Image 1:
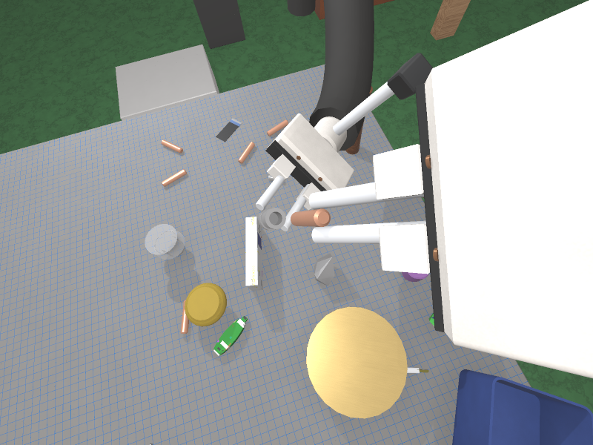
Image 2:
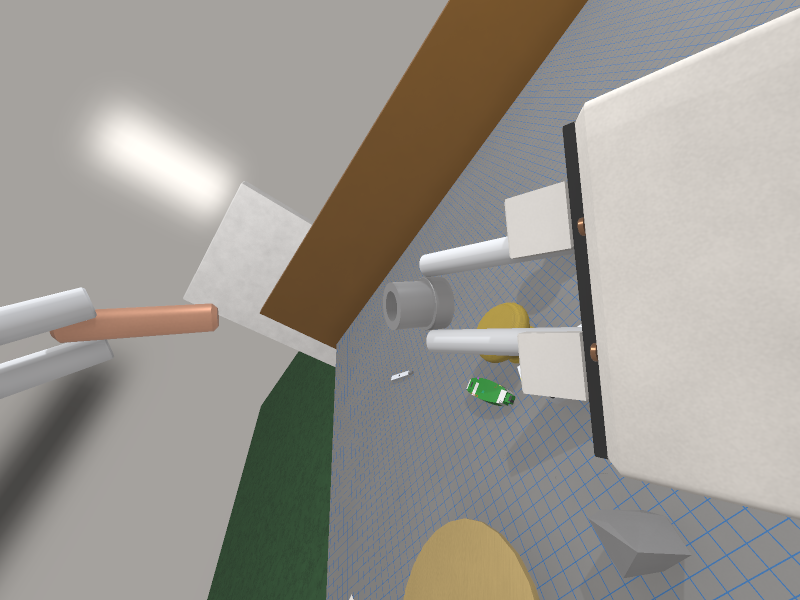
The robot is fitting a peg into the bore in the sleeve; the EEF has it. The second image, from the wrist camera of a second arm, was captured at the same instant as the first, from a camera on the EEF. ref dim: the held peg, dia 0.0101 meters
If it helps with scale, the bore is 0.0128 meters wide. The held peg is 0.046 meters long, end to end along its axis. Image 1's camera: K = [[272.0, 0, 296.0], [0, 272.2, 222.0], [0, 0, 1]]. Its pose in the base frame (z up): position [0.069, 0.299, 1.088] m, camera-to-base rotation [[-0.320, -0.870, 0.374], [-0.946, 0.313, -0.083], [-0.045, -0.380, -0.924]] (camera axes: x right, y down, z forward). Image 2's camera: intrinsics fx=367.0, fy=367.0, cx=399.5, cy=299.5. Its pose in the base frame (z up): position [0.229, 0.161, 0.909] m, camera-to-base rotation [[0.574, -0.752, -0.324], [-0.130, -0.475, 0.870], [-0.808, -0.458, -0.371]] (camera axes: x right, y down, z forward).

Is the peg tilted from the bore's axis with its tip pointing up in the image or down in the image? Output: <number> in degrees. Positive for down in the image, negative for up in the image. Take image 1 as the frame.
0
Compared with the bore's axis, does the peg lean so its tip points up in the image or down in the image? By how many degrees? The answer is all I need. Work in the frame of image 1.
0 deg
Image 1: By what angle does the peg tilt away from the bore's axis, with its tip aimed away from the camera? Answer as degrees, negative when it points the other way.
1
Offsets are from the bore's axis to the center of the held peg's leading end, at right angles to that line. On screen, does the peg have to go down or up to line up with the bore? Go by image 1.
Up
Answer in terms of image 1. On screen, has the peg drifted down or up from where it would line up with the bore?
Down
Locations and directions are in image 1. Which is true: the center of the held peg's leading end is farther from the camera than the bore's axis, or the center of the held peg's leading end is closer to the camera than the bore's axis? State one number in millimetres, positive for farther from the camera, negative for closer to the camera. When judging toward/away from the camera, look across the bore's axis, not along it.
-3.2
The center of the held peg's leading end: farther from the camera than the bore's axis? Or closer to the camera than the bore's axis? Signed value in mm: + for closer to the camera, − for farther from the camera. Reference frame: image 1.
3.2
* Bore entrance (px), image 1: (275, 218)
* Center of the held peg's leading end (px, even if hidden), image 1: (296, 219)
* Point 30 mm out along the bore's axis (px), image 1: (285, 217)
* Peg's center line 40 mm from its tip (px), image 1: (318, 218)
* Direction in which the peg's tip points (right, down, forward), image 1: [-0.32, 0.00, 0.95]
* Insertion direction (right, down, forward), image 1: [-0.34, 0.01, 0.94]
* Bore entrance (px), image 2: (391, 306)
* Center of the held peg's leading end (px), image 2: (218, 317)
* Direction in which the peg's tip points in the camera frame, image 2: [0.93, -0.05, 0.37]
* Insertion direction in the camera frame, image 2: [0.92, -0.06, 0.39]
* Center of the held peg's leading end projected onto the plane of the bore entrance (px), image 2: (388, 304)
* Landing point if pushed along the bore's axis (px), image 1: (272, 220)
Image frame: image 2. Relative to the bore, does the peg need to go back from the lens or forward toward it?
Forward toward the lens, 3.7 mm.
